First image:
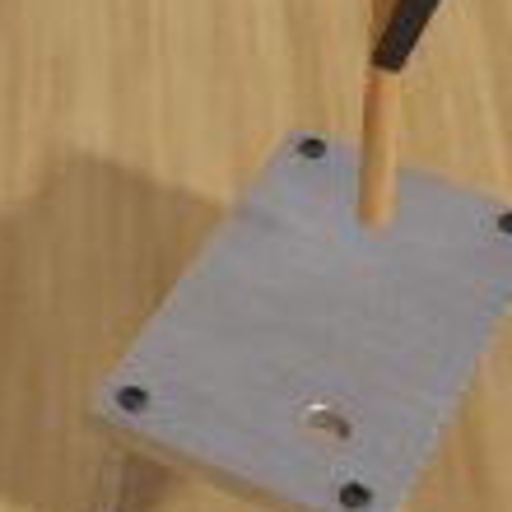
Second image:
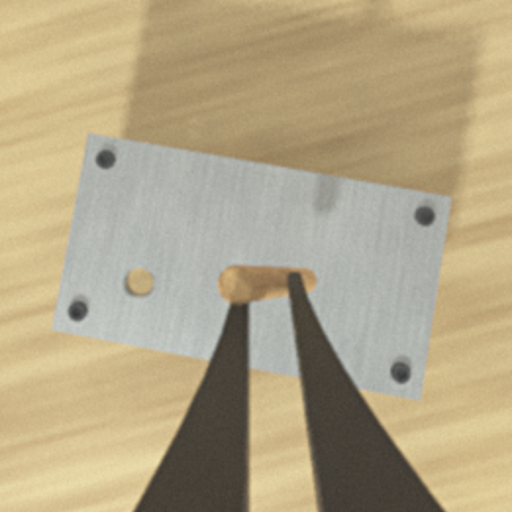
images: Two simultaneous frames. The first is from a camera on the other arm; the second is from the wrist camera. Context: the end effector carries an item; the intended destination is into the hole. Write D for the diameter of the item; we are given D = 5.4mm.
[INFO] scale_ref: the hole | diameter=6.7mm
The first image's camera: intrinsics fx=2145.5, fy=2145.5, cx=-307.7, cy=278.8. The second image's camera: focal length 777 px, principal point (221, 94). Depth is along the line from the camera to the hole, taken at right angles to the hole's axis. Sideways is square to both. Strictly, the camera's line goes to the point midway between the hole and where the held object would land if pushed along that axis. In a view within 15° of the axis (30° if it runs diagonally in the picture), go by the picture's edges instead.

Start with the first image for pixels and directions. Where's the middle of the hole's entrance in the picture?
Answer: (328, 422)

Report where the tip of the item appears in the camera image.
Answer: (372, 217)

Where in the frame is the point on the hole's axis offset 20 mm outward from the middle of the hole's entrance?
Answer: (358, 328)

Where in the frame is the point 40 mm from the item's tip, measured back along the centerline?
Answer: (386, 41)

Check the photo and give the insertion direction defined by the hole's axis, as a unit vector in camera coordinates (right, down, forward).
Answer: [-0.03, 0.74, 0.67]

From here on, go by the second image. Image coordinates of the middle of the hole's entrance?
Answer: (138, 282)

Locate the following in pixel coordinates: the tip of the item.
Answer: (305, 280)

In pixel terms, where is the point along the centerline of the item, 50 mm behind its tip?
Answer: (259, 283)

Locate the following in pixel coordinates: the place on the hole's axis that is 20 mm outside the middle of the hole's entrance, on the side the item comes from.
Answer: (124, 298)

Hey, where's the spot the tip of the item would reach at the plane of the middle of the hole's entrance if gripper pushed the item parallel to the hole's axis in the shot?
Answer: (302, 272)

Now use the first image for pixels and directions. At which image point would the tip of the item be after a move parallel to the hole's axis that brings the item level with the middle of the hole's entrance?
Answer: (357, 267)

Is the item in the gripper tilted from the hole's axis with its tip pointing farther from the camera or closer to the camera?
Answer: farther

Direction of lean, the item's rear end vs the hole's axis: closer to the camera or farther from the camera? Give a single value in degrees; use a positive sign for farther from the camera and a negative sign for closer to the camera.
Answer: -11.7

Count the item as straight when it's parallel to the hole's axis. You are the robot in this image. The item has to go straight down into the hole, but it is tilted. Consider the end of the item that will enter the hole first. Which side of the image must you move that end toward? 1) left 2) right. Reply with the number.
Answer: 1

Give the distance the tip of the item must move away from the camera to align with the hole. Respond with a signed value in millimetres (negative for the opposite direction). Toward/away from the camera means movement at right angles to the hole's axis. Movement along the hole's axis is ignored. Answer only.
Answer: -38.6

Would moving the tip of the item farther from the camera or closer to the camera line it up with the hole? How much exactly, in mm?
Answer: closer, 38.6 mm

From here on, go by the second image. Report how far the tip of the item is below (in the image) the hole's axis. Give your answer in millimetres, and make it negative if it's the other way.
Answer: -2.6

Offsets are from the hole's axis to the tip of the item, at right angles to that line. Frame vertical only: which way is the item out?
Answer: Toward the top
